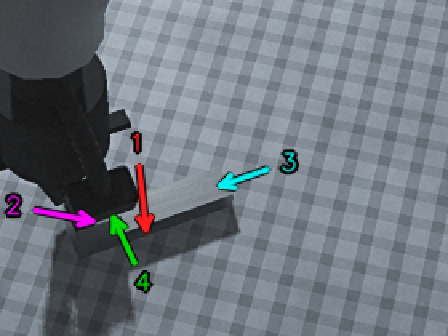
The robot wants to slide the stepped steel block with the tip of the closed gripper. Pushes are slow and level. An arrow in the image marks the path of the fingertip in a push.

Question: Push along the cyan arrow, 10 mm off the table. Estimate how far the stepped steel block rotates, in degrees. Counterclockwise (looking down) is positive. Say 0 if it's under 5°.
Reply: 0
